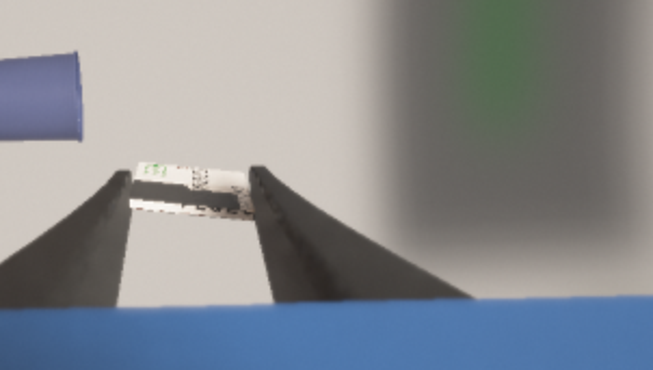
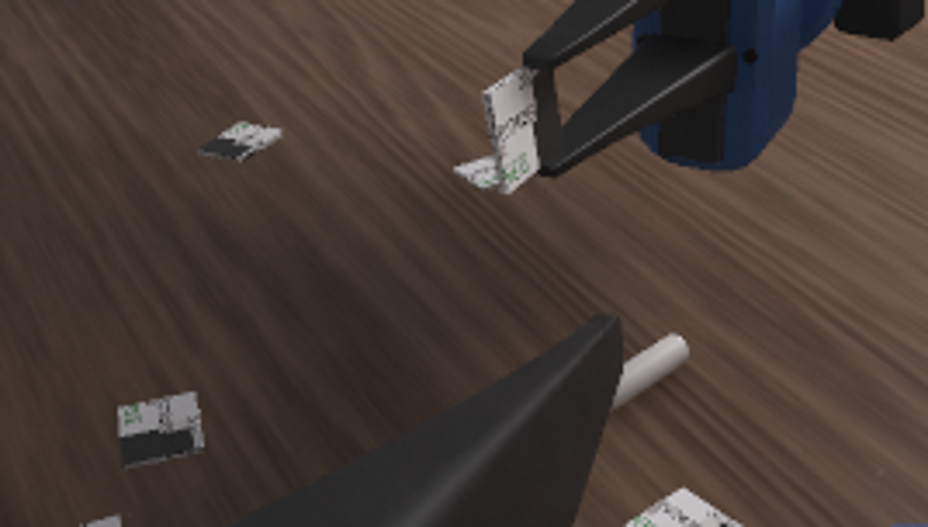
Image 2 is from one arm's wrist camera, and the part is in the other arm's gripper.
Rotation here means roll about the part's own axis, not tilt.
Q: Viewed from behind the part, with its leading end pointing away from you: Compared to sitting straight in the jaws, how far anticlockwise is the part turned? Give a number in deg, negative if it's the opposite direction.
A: -8
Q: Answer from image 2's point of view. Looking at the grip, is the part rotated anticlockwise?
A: yes
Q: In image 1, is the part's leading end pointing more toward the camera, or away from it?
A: away
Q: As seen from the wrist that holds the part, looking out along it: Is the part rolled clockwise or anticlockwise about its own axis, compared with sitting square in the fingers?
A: clockwise
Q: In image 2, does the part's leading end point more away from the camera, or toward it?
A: toward
